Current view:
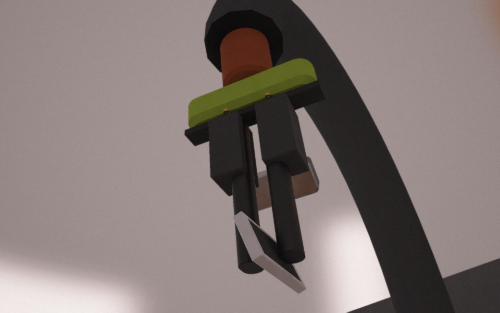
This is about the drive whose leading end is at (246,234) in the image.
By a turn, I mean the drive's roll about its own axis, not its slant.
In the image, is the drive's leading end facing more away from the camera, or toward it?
Toward
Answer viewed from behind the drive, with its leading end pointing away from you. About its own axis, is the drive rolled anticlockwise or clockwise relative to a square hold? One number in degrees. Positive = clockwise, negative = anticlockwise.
18
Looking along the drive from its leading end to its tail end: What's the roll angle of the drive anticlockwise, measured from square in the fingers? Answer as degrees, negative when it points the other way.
18
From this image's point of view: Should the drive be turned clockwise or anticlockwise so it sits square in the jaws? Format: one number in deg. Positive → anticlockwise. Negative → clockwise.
-18
